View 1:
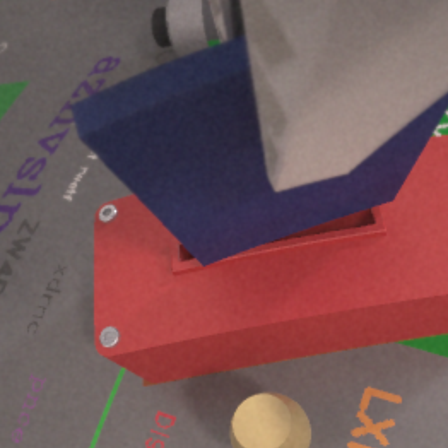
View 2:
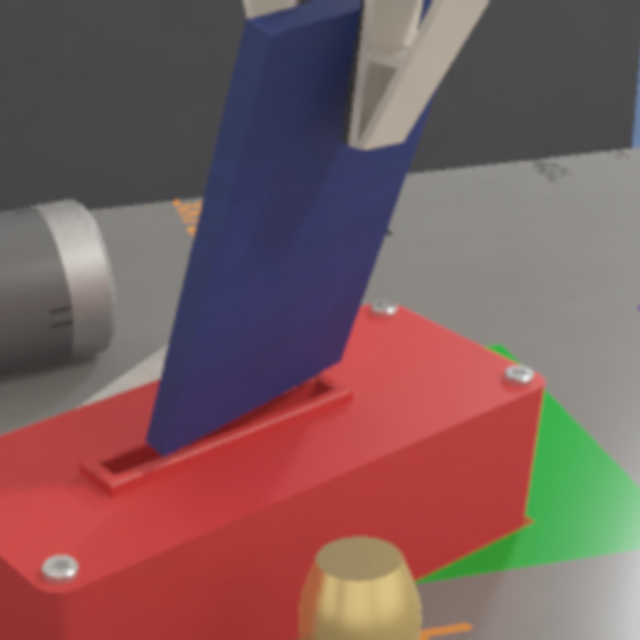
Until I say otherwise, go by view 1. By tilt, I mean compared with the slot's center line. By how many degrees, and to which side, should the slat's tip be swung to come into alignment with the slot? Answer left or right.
2.9 degrees, right
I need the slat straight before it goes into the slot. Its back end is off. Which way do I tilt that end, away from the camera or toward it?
Away from the camera.
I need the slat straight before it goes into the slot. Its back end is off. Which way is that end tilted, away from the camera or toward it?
Toward the camera.
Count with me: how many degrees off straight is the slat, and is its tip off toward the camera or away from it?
15.6 degrees, away from the camera.
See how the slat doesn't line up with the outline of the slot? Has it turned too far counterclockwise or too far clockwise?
counterclockwise
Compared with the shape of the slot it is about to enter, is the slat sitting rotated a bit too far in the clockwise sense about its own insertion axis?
No
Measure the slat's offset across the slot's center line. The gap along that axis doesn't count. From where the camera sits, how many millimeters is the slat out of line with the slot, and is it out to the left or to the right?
6.4 mm, to the right
